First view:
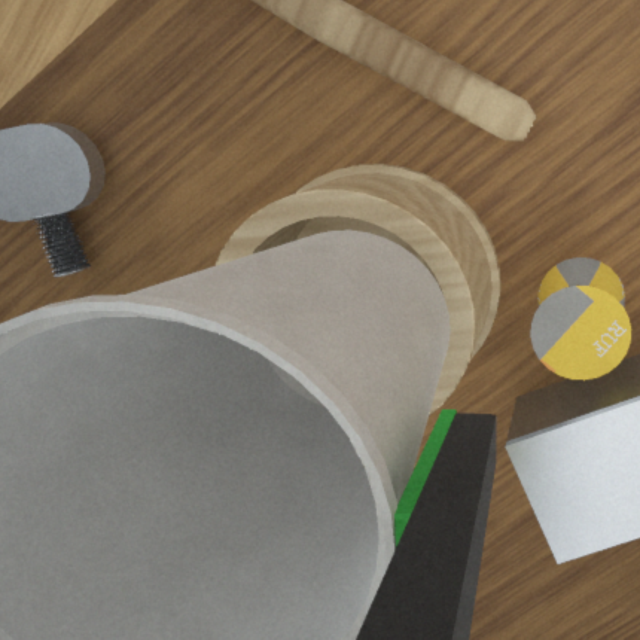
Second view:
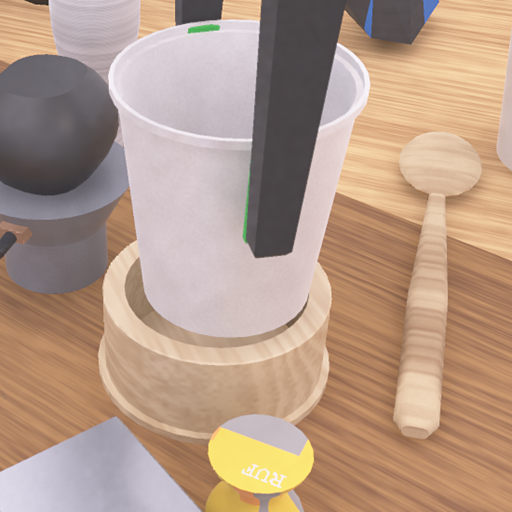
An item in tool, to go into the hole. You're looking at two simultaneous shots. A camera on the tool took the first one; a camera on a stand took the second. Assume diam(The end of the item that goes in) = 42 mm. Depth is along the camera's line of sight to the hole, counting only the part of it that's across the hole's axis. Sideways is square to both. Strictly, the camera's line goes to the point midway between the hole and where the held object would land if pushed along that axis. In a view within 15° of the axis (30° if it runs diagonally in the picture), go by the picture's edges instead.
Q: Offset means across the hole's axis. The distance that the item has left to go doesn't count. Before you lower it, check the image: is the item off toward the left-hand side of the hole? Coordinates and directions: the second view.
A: No
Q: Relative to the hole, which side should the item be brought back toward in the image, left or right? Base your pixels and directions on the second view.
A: Left
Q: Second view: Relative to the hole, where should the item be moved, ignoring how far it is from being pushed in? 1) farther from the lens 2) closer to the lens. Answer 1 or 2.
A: 1
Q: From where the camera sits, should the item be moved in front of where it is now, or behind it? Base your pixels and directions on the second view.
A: behind
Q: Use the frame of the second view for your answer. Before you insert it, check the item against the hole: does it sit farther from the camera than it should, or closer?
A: Closer
